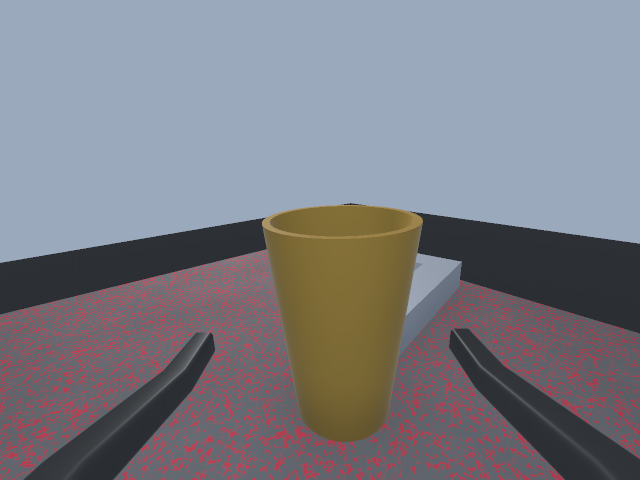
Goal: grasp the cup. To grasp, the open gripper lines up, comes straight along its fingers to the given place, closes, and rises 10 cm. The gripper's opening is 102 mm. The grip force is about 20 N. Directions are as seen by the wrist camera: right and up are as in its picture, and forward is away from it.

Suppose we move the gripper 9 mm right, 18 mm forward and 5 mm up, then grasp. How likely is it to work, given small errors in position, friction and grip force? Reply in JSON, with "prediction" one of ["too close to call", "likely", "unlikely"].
{"prediction": "likely"}

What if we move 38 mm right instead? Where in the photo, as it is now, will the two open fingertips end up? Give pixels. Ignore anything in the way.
[301, 342] and [539, 339]

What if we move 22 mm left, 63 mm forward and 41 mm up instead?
[215, 245] and [372, 241]

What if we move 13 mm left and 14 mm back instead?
[167, 355] and [432, 352]

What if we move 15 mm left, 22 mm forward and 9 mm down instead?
[201, 345] and [401, 342]

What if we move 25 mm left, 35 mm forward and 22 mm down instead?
[193, 359] and [376, 356]

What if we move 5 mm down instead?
[214, 354] and [449, 351]

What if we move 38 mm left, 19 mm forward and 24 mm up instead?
[151, 282] and [355, 278]
